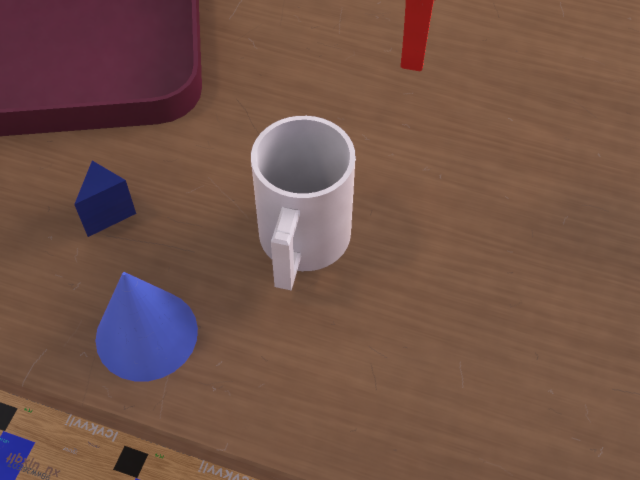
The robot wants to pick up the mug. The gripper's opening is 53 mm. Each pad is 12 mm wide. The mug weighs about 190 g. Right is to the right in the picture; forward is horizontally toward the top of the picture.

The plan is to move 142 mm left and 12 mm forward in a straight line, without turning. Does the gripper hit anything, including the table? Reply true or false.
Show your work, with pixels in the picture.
Path of the gripper's tip: [419, 32] to [159, 16]
Height above the table: 208 mm to 208 mm
Nothing is in the way.
Answer: false
